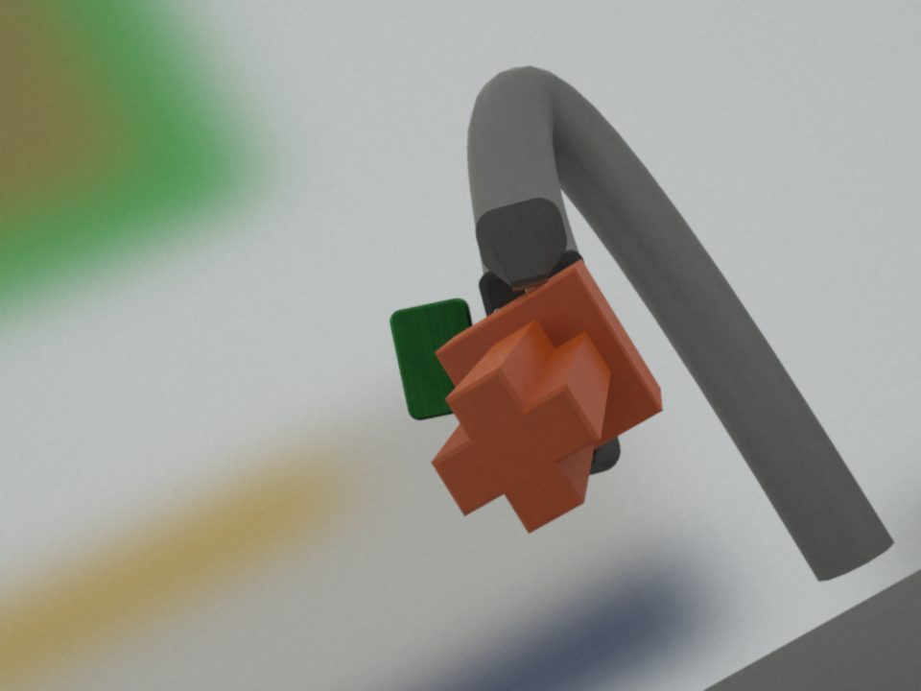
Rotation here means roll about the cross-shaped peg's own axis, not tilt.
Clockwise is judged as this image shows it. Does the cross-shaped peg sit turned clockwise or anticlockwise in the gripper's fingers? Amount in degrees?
anticlockwise, 17°
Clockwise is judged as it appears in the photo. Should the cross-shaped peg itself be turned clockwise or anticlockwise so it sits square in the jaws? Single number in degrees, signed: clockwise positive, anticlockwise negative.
+17
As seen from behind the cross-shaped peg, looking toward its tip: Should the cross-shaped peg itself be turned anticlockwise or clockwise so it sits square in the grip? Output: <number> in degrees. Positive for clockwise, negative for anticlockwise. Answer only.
-17
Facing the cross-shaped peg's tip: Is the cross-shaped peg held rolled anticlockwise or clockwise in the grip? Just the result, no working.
anticlockwise
